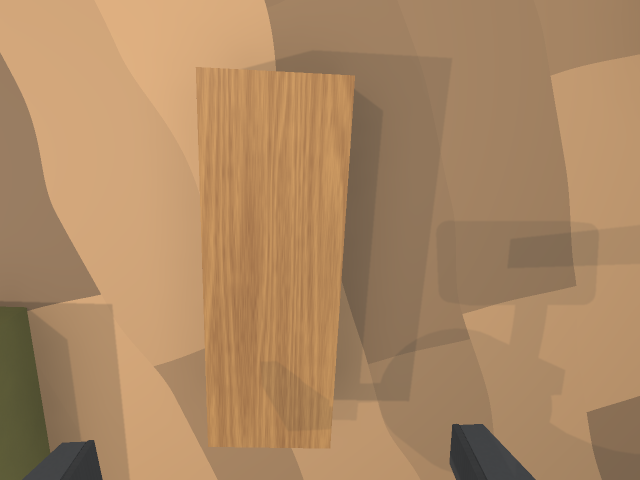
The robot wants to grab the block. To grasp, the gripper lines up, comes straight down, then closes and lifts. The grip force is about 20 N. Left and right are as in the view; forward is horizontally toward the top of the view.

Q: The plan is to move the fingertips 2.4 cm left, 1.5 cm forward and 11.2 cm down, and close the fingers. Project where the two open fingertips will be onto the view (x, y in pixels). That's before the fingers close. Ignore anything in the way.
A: [151, 256] and [330, 250]

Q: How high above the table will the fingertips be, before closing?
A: 1.4 cm

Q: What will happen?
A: A finger hits the block on the way in.
